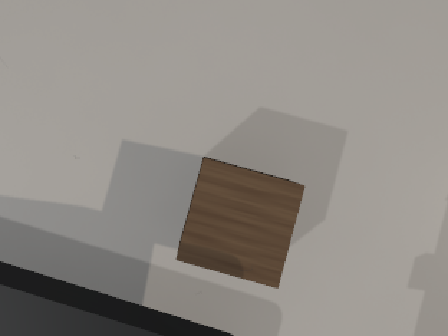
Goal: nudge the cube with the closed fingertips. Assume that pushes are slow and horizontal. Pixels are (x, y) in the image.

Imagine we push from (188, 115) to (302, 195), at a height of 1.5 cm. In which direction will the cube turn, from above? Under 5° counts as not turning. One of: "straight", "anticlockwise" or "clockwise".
clockwise
